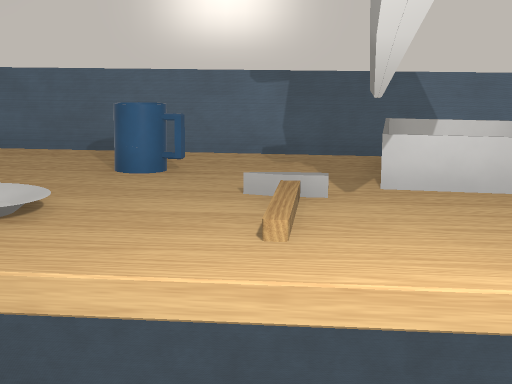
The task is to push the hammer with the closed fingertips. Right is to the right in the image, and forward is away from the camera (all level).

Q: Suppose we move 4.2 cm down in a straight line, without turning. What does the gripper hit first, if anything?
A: Nothing
